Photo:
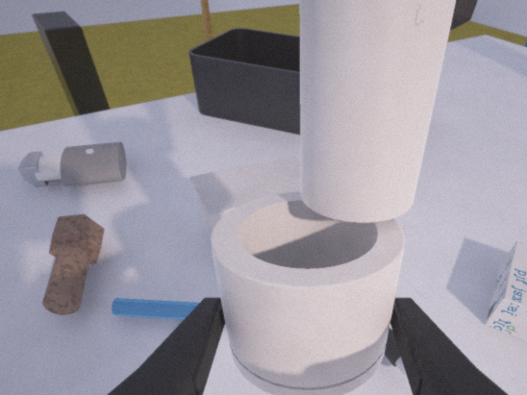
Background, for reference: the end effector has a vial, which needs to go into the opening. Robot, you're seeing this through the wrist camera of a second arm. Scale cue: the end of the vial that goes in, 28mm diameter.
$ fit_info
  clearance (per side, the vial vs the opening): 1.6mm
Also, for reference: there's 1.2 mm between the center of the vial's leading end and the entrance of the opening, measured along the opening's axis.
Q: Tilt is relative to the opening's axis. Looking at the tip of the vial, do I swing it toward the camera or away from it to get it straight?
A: Toward
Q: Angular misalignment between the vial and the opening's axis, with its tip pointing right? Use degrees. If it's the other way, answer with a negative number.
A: -1
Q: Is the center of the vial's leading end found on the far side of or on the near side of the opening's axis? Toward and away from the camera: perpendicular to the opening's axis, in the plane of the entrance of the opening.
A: Far side
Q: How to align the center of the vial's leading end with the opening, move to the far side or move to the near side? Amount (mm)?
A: Near side, 15.0 mm
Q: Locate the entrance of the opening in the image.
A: (307, 229)
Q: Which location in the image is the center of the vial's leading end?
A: (356, 198)
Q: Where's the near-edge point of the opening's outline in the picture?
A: (301, 268)
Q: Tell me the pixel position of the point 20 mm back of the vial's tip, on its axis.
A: (364, 113)
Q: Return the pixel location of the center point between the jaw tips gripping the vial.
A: (361, 7)
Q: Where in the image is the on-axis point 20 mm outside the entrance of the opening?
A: (307, 136)
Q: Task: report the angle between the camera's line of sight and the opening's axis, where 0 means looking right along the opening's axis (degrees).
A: 61°
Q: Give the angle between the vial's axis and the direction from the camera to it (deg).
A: 64°
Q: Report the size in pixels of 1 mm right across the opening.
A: 4.4
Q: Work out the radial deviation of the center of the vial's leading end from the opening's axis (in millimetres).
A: 18.7 mm
